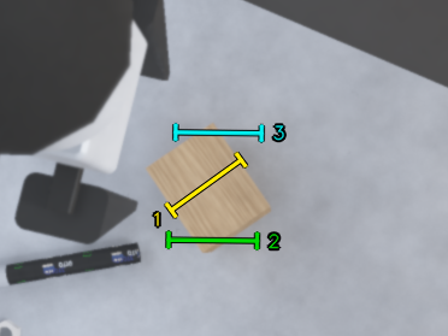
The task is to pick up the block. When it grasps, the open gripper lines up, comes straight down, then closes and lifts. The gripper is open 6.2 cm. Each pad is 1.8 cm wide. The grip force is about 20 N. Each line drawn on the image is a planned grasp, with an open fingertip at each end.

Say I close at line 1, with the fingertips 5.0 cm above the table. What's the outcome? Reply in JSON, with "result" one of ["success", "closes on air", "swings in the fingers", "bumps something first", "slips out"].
{"result": "success"}
